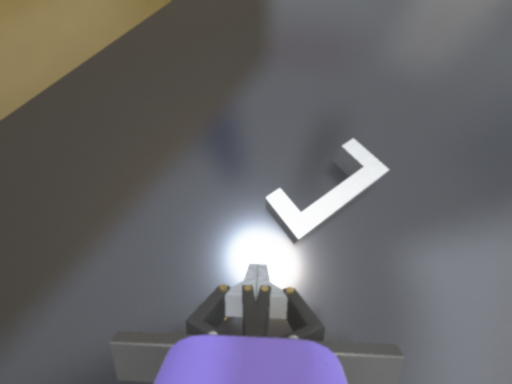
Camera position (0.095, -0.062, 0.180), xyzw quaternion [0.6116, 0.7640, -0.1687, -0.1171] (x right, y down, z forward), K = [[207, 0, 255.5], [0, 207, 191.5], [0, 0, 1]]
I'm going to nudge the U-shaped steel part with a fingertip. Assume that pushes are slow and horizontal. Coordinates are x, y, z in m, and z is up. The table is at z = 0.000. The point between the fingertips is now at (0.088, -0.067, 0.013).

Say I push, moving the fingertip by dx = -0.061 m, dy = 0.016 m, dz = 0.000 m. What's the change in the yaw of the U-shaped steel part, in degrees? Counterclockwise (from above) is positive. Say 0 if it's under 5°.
-13
